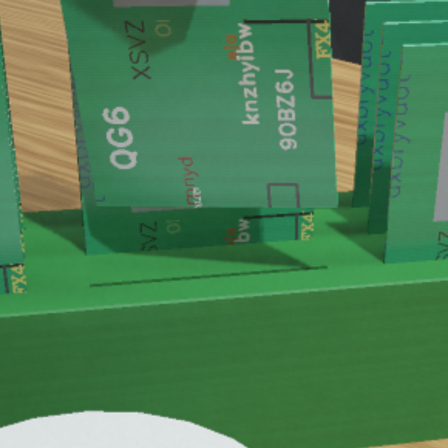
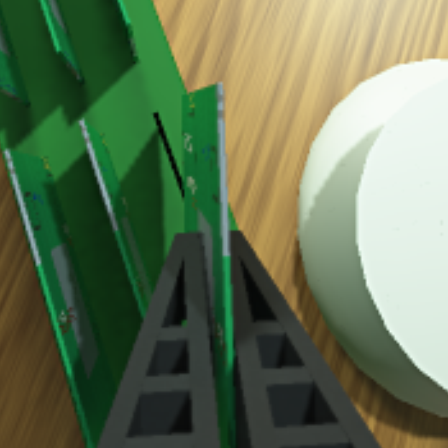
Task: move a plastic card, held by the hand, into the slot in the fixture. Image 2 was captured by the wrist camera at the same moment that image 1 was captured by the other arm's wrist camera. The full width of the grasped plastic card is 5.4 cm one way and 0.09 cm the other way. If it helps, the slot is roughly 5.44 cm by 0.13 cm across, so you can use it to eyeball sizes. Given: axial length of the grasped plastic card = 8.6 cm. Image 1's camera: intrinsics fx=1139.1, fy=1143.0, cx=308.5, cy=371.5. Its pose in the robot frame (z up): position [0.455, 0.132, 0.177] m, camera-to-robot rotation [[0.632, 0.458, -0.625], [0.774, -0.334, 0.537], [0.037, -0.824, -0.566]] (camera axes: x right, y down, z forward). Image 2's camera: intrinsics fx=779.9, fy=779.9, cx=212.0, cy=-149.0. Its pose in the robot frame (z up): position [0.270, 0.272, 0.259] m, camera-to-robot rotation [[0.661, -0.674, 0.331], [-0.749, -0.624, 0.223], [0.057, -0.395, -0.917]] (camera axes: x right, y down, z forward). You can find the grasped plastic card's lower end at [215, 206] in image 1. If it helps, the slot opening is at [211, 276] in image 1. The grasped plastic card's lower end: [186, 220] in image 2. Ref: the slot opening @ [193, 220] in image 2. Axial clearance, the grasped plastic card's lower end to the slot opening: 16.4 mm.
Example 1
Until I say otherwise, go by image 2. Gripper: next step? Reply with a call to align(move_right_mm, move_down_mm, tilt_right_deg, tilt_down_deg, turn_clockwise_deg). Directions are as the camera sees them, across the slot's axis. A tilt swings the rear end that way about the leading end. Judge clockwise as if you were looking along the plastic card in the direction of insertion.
align(2.3, 0.7, -2, -5, -20)
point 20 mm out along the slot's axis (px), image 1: [210, 195]
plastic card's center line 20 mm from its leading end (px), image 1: [206, 121]
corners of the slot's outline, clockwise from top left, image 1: [94, 283], [322, 266], [324, 268], [94, 287]
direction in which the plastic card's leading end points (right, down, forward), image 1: [0.05, 0.81, 0.58]
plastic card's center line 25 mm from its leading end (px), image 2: [194, 236]
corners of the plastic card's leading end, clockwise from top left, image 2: [181, 101], [185, 101], [191, 349], [187, 350]
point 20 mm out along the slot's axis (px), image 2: [196, 224]
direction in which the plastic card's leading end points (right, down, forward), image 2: [-0.09, 0.31, 0.94]
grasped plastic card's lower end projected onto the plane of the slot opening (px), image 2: [184, 217]
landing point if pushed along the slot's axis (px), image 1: [216, 271]

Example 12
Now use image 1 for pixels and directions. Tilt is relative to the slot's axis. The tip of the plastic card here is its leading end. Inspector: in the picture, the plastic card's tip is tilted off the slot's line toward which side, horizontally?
Right

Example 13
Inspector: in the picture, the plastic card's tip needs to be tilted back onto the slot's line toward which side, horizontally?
Left
